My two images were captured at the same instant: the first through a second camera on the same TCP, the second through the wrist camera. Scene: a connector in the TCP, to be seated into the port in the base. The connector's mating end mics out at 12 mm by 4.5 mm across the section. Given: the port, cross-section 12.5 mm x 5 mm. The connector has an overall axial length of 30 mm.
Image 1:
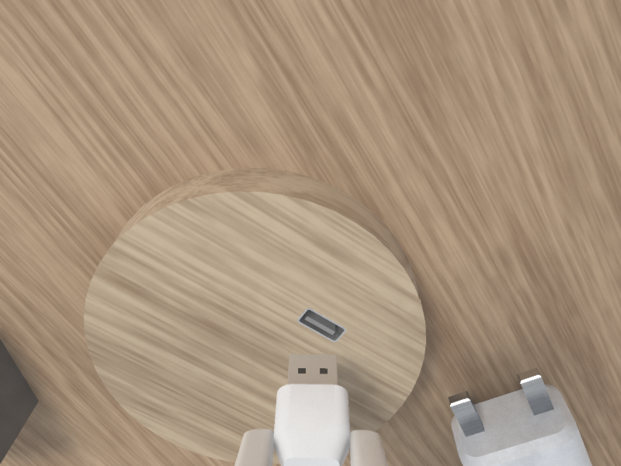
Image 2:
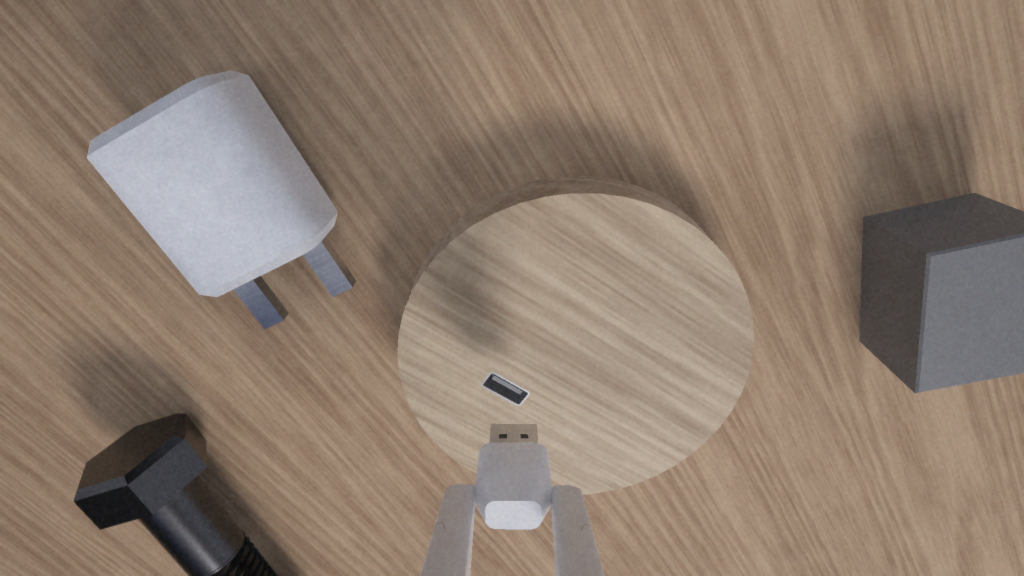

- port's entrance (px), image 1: (321, 325)
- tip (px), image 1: (313, 360)
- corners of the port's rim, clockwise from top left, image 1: (308, 308), (345, 329), (335, 341), (298, 320)
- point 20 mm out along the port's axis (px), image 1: (321, 374)
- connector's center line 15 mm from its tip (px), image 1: (312, 408)
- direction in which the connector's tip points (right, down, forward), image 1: [0.01, -0.56, 0.83]
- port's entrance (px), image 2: (505, 389)
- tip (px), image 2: (513, 430)
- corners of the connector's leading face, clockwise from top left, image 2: (490, 423), (537, 423), (536, 438), (490, 438)
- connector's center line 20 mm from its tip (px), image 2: (513, 481)
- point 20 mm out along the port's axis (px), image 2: (505, 436)
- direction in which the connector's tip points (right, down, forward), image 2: [0.01, -0.34, 0.94]
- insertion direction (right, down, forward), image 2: [0.00, -0.44, 0.90]
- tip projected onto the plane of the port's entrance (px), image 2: (513, 392)
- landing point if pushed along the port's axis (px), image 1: (314, 321)
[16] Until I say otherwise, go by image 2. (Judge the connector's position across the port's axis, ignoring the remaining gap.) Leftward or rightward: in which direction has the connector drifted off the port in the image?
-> Rightward
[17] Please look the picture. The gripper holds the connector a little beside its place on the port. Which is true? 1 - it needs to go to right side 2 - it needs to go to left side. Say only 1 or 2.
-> 2
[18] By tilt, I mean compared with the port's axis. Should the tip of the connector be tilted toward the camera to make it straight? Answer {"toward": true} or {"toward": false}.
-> {"toward": true}
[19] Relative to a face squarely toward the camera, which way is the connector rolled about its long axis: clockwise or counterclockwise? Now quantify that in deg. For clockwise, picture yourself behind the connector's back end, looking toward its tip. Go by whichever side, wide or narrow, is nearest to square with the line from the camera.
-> 0°
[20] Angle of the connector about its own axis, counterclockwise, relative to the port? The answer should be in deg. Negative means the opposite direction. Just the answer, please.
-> 34
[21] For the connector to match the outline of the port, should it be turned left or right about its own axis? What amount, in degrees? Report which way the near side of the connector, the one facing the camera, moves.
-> 34° right
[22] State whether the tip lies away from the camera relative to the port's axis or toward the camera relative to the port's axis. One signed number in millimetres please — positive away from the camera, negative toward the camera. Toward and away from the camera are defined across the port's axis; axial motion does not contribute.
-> 1.3
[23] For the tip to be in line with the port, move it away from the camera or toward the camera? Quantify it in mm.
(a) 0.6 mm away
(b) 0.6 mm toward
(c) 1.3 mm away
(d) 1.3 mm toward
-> d
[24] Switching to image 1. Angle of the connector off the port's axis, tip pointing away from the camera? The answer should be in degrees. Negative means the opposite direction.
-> -6
